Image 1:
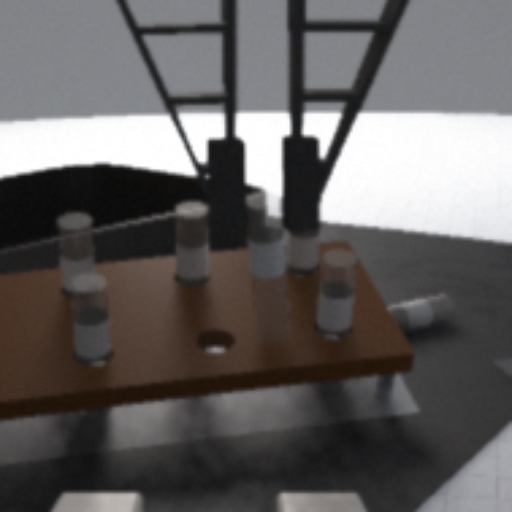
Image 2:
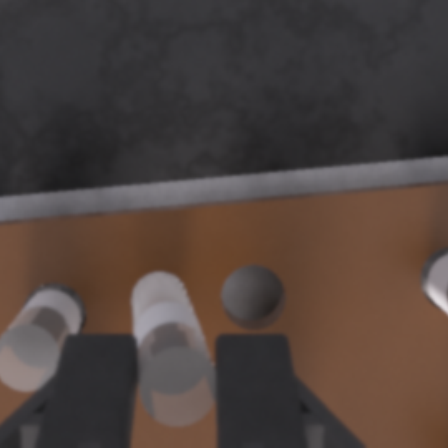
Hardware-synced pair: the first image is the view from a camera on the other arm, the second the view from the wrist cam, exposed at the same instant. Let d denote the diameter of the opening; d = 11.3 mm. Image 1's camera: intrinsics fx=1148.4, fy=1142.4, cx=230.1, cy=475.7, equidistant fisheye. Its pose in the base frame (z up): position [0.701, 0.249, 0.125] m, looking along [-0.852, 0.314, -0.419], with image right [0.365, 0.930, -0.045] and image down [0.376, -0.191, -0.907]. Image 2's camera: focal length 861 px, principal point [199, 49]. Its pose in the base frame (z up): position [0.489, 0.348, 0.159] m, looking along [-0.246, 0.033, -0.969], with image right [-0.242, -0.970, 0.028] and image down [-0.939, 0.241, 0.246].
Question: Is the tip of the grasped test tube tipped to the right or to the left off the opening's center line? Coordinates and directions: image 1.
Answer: right
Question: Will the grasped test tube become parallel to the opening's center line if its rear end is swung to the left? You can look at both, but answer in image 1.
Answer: no
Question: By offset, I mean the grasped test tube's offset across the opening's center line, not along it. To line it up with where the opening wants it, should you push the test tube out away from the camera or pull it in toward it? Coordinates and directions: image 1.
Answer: Pull in
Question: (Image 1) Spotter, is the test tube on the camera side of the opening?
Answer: No
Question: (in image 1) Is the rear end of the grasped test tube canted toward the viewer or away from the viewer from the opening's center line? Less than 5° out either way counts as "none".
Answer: none
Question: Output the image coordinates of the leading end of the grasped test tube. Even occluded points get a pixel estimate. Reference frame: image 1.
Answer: [272, 333]
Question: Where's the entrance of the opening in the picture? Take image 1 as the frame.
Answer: [215, 340]
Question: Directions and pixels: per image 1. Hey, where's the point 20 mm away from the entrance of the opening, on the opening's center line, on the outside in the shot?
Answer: [216, 281]
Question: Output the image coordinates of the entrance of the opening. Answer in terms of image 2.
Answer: [253, 297]
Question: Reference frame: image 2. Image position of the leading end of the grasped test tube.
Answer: [159, 299]
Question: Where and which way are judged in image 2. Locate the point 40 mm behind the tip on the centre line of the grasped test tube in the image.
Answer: [176, 377]
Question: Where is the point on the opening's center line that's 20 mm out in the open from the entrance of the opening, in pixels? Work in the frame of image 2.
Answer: [262, 328]
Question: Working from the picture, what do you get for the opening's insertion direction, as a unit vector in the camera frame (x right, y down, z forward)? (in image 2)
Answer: [0.00, 0.05, 1.00]
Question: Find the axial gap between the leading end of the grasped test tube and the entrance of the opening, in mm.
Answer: 1.5 mm
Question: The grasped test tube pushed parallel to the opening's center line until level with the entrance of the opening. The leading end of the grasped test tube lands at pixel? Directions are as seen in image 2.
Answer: [159, 297]
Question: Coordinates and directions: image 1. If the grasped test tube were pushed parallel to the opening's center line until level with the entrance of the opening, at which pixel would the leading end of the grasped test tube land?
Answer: [272, 337]
